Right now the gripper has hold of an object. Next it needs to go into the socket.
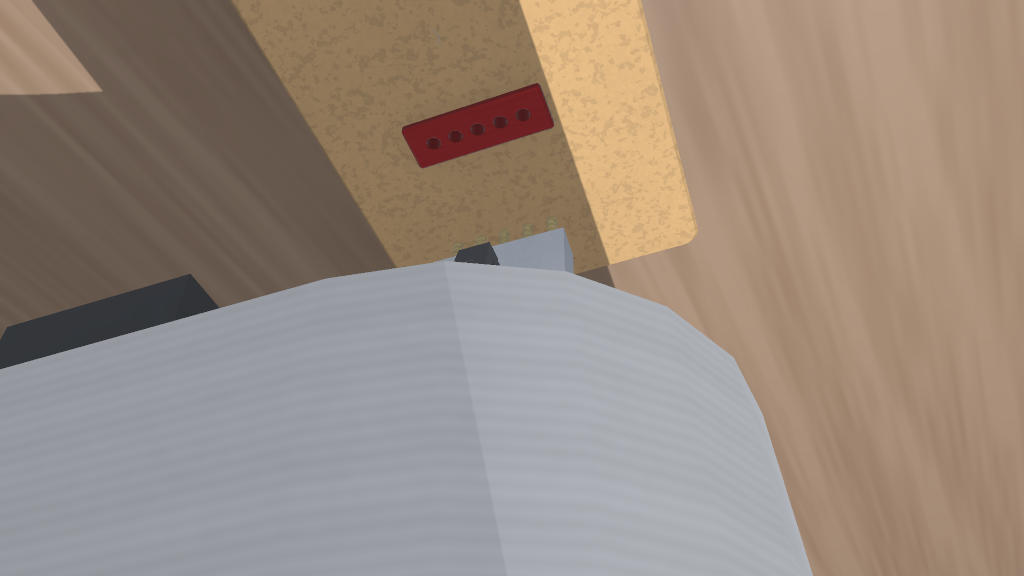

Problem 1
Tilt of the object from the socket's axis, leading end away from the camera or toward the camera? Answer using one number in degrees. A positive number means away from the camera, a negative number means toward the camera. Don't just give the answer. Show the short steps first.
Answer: Leading end at (504, 233)
10 mm back along its center line: (501, 272)
If it were straight, that would be at (506, 282)
The difference has a component of 9.2 px toward the camera
At about 5.45 px/mm, that's 9.2 / 5.45 = 1.7 mm
Its back end leans asin(1.7 / 10) = 10° that way, so its leading end points away from the camera
So: 10
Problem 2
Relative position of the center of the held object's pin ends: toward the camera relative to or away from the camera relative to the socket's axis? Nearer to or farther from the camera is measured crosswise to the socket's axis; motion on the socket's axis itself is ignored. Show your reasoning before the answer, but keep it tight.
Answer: Leading end at (504, 233), socket at (477, 130)
Gap along the axis ≈ 13.2 mm
Pushed straight in, it lands at (502, 177)
Its miss has a component of 47.3 px away from the camera
Scale that way ≈ 5.52 px/mm
Offset = 47.3 / 5.52 = 8.6 mm
So: Away
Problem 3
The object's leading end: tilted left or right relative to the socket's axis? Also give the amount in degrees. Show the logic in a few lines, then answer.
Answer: Leading end at (504, 233)
10 mm back along its center line: (501, 272)
If it were straight, that would be at (506, 282)
The difference has a component of 5.2 px left
At about 7.53 px/mm, that's 5.2 / 7.53 = 0.7 mm
Its back end leans asin(0.7 / 10) = 4° that way, so its leading end points right
So: Right, 4 deg
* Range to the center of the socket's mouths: 12.3 cm
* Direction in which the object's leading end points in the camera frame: [0.04, -0.57, 0.82]
